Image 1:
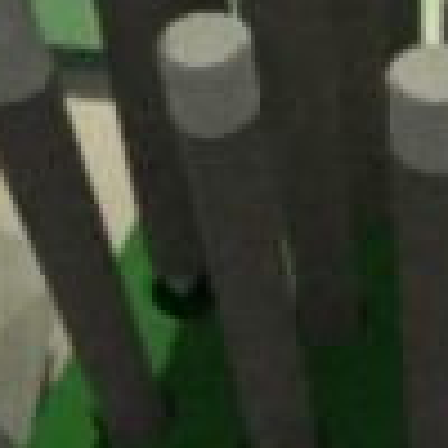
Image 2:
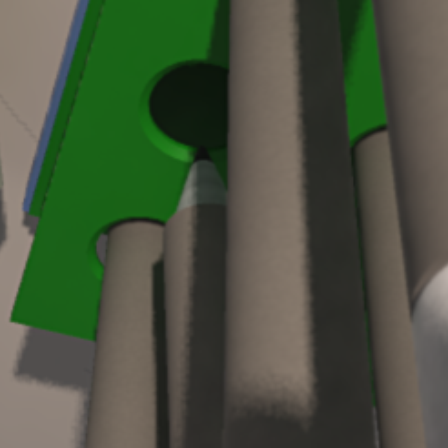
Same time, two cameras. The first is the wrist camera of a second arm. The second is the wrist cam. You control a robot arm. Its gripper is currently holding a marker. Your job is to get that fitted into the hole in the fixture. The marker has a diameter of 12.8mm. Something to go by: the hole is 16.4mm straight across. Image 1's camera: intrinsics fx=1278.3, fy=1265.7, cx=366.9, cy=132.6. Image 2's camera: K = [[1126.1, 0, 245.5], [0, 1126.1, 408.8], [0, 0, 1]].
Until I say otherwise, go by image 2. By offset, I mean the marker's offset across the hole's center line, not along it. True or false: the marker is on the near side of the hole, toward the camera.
False

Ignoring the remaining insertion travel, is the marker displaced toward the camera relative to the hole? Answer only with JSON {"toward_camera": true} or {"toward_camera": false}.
{"toward_camera": false}

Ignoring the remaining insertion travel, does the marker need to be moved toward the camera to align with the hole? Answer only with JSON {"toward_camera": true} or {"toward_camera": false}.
{"toward_camera": true}

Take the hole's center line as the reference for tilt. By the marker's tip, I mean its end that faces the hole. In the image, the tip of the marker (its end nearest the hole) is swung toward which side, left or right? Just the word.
left

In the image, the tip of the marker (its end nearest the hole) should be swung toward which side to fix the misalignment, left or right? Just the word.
right

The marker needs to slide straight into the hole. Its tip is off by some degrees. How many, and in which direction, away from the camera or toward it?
4 degrees, toward the camera.
